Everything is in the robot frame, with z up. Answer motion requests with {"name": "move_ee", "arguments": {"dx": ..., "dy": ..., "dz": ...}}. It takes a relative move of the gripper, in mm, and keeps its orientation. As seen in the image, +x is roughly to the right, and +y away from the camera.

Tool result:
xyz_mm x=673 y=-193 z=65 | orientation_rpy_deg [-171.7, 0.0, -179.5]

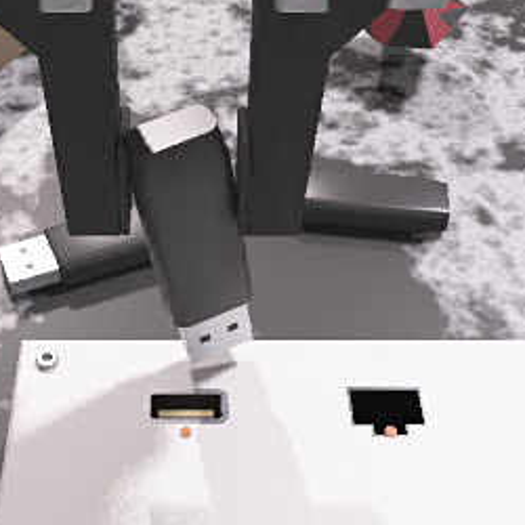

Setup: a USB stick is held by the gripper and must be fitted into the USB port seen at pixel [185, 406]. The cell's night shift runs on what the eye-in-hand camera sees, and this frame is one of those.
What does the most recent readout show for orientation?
[-171.7, 0.0, -179.5]
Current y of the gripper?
-193
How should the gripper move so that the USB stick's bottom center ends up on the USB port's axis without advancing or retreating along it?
{"name": "move_ee", "arguments": {"dx": -6, "dy": -11, "dz": 0}}
